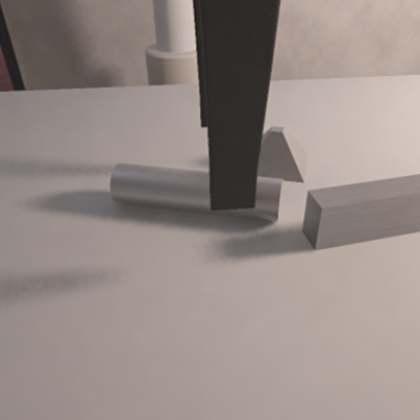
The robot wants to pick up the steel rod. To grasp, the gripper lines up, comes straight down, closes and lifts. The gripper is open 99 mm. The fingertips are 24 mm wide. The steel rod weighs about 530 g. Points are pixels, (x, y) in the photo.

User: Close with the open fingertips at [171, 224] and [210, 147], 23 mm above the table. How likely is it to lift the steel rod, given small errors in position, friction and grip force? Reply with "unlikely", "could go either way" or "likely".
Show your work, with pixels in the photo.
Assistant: Way in: clear.
The fingers overlap it by 5 mm from their tips.
They meet a corner or a slope.
That's too steep for friction to hold.
Answer: unlikely
